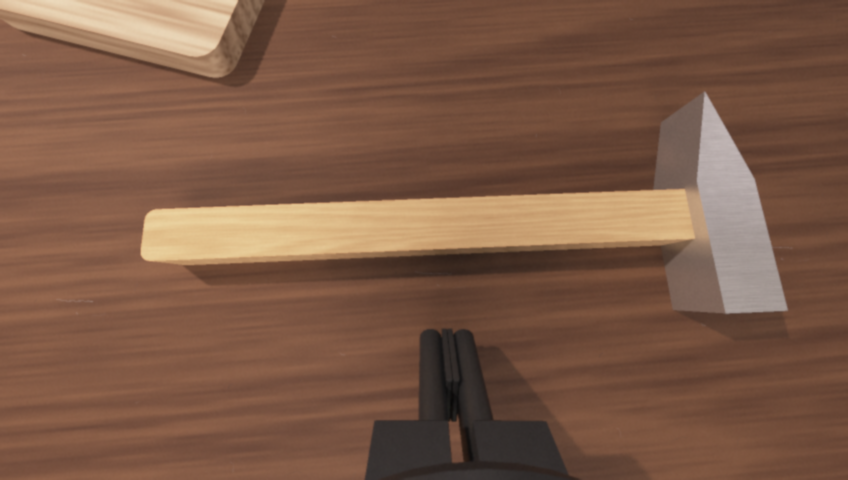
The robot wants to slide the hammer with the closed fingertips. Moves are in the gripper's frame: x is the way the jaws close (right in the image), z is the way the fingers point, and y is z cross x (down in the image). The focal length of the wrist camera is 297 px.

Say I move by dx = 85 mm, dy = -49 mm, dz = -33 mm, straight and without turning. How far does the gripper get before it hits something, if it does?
All the way

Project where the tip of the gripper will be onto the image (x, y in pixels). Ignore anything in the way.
(814, 281)

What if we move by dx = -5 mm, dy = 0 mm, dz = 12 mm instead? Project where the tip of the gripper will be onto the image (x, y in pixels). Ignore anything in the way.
(432, 328)
